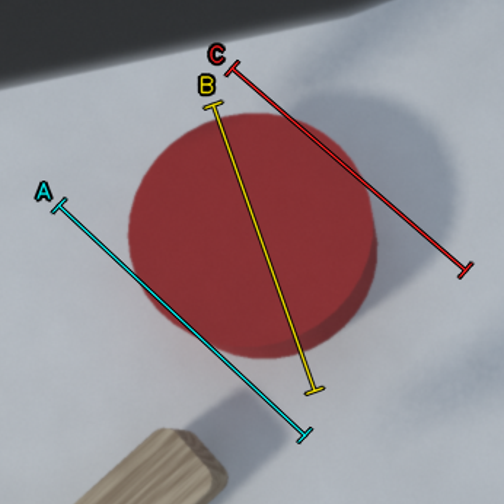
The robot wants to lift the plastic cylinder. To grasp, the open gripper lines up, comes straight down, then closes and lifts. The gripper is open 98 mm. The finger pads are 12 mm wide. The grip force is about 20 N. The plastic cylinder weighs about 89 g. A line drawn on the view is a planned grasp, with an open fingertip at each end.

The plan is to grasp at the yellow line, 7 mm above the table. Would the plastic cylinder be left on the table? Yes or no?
No
